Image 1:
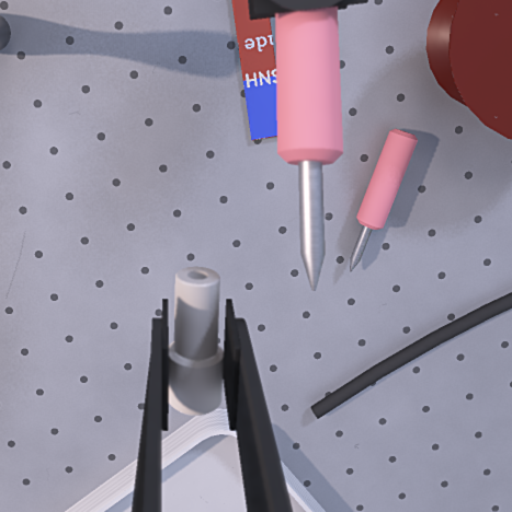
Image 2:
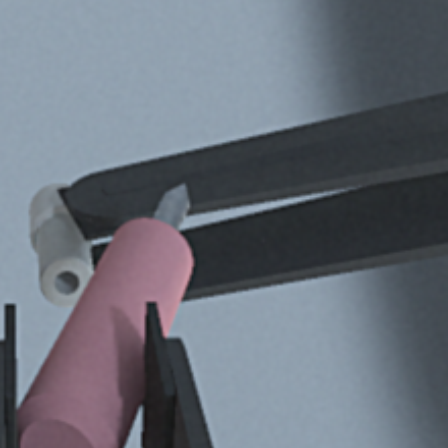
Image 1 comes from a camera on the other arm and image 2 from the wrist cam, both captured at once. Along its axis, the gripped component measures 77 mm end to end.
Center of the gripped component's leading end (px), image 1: (313, 290)
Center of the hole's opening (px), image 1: (197, 275)
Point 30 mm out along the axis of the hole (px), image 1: (201, 157)
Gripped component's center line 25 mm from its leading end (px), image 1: (310, 168)
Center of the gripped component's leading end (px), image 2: (183, 186)
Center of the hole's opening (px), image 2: (67, 283)
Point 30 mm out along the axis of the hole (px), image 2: (76, 372)
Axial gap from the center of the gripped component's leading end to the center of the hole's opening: 7.8 mm
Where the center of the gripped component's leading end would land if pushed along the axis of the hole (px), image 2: (176, 169)
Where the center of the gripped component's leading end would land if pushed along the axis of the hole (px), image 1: (311, 326)

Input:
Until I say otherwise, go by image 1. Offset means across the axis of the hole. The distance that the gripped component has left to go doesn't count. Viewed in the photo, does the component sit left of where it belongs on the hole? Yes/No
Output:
No

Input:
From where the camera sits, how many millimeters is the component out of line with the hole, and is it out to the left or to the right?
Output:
25.6 mm, to the right

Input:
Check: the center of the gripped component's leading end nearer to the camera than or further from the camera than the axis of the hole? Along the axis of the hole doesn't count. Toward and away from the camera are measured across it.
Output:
Nearer

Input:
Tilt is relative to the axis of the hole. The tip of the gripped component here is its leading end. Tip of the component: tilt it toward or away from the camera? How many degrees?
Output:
Away, 20°

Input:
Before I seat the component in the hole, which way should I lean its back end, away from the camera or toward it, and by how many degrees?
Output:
Toward the camera, by 20 degrees.

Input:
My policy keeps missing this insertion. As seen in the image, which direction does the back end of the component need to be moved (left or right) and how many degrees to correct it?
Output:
Right, 3 degrees

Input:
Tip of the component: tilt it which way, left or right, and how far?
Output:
3° to the left
